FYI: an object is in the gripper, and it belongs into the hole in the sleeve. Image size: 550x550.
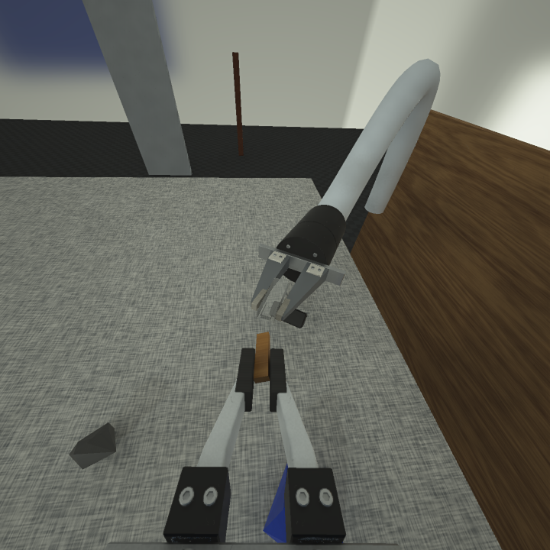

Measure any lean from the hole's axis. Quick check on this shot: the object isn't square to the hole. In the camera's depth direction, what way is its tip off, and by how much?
Away from the camera, 19°
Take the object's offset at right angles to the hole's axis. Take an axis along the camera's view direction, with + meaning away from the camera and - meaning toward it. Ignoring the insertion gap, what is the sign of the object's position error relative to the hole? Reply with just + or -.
-
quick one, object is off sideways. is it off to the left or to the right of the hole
to the right
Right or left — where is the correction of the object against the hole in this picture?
Left
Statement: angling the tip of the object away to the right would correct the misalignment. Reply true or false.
true
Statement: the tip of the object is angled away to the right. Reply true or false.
false
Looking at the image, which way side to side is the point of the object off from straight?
Left
